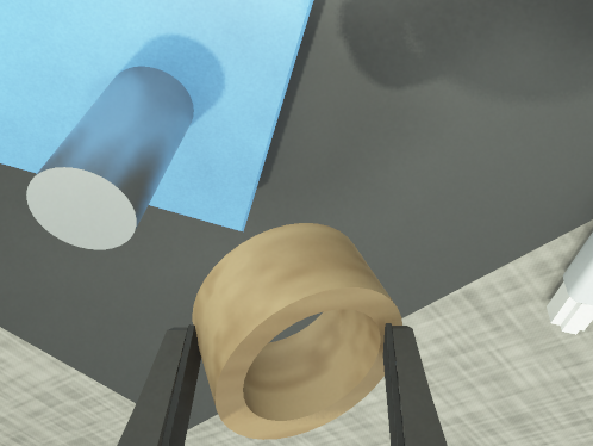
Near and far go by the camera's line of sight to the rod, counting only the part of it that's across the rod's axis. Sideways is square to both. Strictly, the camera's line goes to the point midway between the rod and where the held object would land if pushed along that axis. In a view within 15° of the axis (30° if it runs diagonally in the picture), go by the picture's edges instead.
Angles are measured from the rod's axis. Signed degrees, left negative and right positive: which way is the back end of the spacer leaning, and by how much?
+25°
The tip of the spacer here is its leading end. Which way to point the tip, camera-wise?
Toward the camera.
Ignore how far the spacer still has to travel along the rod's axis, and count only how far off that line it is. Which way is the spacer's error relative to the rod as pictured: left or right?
Right
